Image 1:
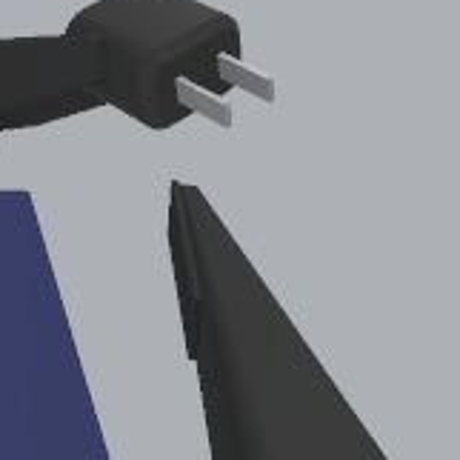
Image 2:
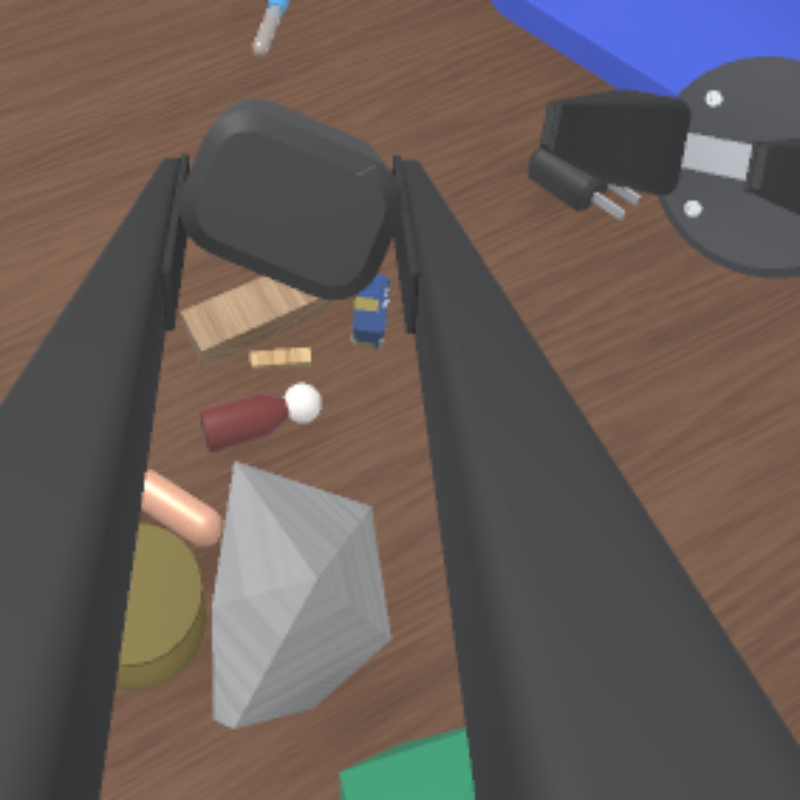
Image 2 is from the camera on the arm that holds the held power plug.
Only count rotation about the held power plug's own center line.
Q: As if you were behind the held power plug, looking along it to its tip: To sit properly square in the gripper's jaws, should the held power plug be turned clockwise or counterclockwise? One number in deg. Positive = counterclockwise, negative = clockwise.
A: +22

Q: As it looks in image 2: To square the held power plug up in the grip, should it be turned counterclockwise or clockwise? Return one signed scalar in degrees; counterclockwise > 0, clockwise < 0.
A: +22
